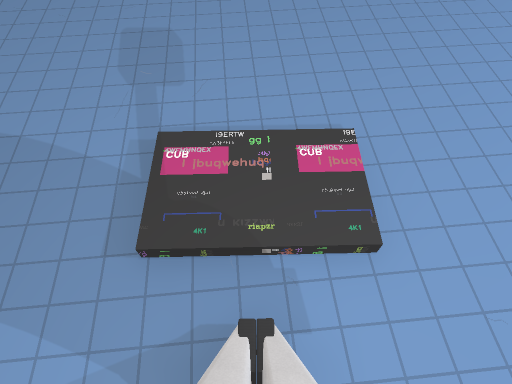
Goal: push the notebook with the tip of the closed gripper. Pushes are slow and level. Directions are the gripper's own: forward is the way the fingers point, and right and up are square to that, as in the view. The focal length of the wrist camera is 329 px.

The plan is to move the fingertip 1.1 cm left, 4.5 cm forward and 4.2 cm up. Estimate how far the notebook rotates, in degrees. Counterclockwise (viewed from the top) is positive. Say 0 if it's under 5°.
-8
